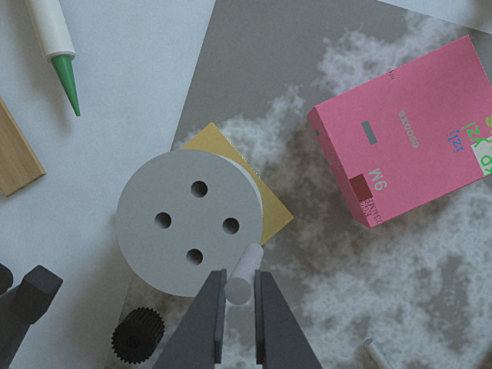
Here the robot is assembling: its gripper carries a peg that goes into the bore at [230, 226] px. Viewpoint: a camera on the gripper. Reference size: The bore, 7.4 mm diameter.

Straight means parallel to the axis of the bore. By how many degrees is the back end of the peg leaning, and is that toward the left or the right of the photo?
4°, toward the left.

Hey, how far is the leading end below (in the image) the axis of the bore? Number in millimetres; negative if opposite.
4.2

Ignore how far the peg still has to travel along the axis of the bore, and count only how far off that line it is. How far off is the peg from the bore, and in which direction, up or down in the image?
4.2 mm down

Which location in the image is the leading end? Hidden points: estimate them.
(253, 252)

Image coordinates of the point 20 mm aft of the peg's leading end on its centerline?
(247, 266)

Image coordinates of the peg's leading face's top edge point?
(253, 242)

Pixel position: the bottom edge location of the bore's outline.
(230, 234)

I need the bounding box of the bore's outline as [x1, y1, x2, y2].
[222, 217, 239, 234]

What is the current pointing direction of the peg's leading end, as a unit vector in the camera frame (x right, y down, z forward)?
[0.11, -0.04, 0.99]

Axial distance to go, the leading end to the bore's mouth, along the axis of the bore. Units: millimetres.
Hard to tell when looking along the axis: about 18 to 36 mm. A look from the side would settle it.

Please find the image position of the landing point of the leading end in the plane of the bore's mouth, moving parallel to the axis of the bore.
(255, 235)

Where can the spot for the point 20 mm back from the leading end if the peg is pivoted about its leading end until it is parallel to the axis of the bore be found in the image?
(252, 266)

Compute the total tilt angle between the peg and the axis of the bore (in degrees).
4
